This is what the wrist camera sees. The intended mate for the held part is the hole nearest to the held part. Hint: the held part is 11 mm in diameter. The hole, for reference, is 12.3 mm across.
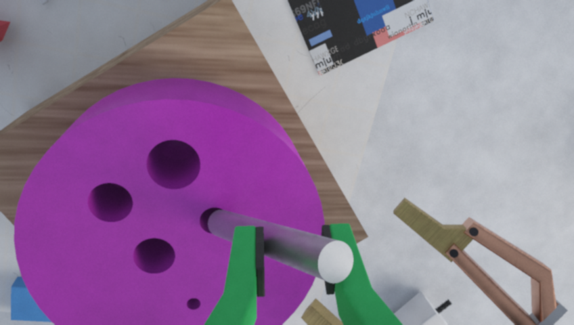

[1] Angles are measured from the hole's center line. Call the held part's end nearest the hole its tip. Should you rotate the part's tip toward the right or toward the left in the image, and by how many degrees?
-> Toward the right, 20°
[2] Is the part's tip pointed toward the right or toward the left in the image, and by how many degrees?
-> Toward the left, 20°
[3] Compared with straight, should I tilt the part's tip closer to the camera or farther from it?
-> Closer to the camera.
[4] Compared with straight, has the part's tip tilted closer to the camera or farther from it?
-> Farther from the camera.
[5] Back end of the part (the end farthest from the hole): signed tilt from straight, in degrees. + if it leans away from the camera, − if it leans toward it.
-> -19°
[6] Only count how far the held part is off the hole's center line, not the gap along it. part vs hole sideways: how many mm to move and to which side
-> 3 mm, left
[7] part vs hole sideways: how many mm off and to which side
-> 3 mm, right
